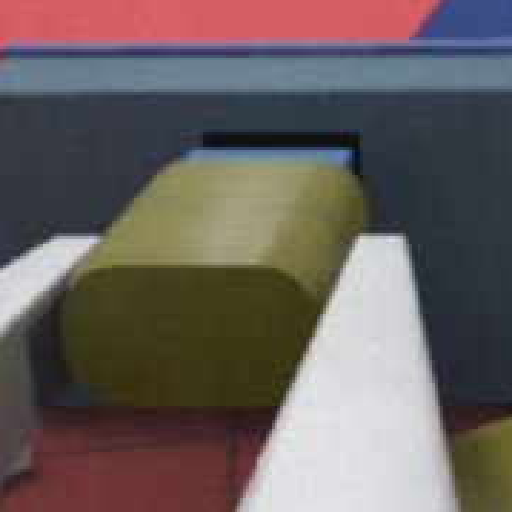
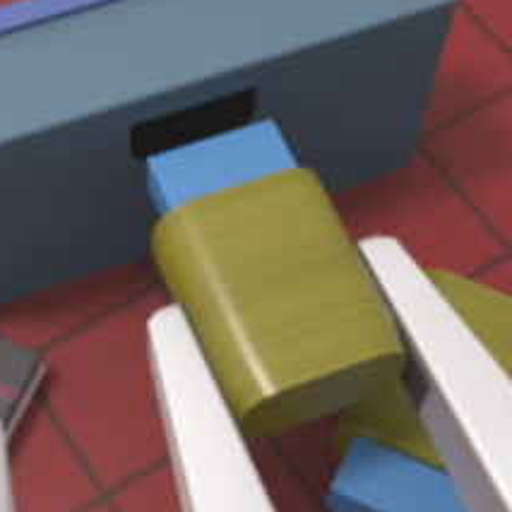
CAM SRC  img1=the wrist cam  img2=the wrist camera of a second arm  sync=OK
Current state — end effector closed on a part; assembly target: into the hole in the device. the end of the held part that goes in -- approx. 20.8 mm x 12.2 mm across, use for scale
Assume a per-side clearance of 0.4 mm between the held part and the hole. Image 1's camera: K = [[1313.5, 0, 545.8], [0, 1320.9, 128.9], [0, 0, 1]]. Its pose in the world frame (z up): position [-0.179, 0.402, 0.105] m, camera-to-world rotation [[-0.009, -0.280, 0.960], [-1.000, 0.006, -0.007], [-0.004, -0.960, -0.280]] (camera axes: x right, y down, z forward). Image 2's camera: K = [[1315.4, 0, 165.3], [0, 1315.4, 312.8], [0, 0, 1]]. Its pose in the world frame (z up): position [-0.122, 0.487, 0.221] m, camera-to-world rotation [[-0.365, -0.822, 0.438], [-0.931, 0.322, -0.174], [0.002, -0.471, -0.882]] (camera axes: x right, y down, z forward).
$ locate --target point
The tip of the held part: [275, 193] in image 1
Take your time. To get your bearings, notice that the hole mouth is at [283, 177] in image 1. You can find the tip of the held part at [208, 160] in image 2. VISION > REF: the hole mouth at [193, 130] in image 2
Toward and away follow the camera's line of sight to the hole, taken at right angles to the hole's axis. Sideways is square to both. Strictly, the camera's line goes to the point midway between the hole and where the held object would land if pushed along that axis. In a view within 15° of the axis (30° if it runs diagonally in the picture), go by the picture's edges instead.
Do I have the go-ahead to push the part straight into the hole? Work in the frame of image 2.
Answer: Yes. It's lined up and straight, so push it straight in.
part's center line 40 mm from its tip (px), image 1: [200, 320]
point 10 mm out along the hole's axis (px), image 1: [269, 202]
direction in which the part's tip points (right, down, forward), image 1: [0.00, -0.28, 0.96]
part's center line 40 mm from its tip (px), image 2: [311, 372]
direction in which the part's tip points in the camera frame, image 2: [-0.36, -0.82, 0.44]
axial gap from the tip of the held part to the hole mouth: 0.0063 m
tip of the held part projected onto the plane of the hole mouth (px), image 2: [193, 130]
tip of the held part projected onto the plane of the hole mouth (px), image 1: [283, 177]
